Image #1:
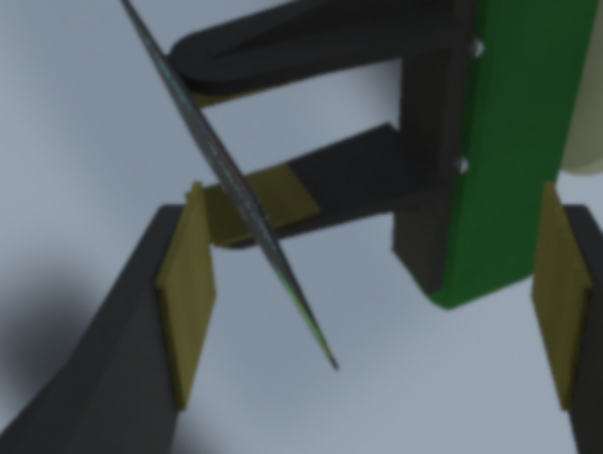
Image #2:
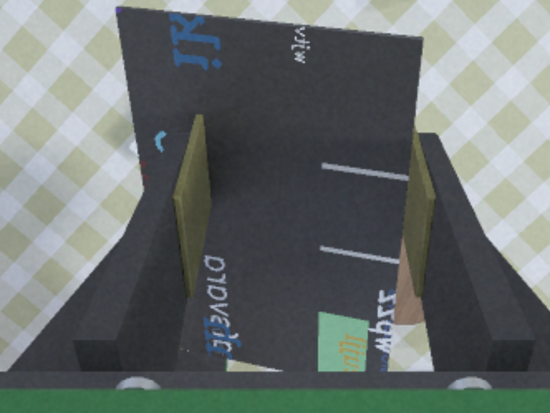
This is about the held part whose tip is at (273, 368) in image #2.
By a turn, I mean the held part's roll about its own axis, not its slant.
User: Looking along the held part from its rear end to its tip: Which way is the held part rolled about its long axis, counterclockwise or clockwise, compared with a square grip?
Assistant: clockwise
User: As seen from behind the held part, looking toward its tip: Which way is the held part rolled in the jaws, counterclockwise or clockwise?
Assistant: clockwise
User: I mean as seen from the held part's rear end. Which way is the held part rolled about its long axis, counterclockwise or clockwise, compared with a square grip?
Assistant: clockwise
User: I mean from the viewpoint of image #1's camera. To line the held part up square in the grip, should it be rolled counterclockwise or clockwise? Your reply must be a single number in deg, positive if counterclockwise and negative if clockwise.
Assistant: -15
